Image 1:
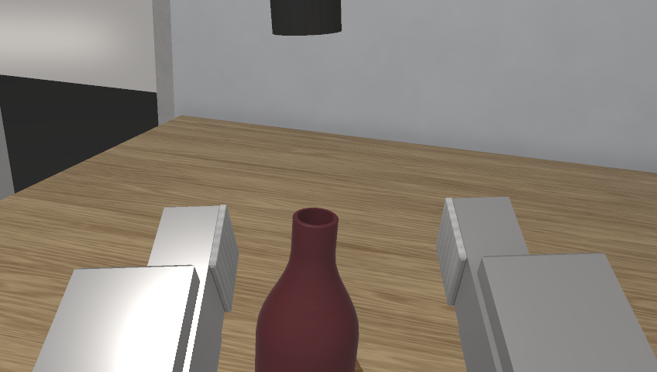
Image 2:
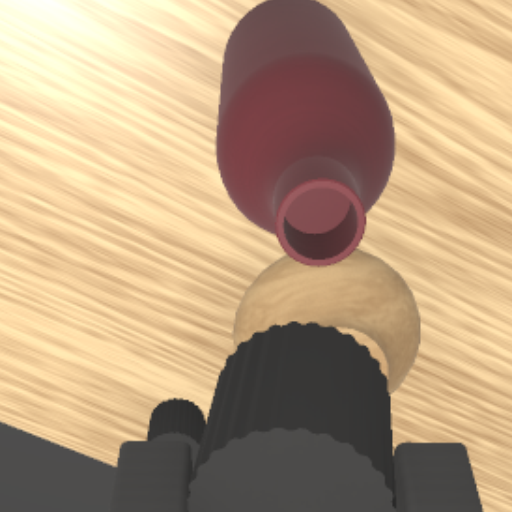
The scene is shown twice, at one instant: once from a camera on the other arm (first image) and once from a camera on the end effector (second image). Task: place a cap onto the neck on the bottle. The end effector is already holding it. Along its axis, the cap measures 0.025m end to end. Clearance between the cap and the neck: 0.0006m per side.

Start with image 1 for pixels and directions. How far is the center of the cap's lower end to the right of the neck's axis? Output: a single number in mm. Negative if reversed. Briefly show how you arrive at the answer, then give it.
Leading end at (307, 32), neck at (315, 216)
Gap along the axis ≈ 67.5 mm
Pushed straight on, it lands at (296, 217)
Its miss has a component of 18.8 px left
Scale that way ≈ 2.62 px/mm
Offset = 18.8 / 2.62 = 7.2 mm
So: -7.2
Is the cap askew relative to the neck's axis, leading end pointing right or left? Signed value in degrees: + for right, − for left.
+6
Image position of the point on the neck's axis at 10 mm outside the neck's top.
(317, 192)
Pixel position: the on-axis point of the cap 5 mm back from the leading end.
(306, 16)
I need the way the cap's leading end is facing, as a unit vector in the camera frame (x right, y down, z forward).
[0.03, 0.93, 0.38]
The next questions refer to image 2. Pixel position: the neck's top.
(320, 224)
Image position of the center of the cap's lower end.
(302, 400)
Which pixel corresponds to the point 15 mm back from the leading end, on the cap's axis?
(295, 464)
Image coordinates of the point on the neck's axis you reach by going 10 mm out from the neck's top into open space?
(324, 243)
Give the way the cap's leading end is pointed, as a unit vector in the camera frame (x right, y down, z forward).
[0.11, -0.55, 0.83]
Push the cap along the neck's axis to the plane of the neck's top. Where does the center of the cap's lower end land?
(283, 221)
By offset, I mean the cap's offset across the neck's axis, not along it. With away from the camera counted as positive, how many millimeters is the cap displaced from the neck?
-1.9 mm
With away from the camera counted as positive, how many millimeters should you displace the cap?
1.9 mm
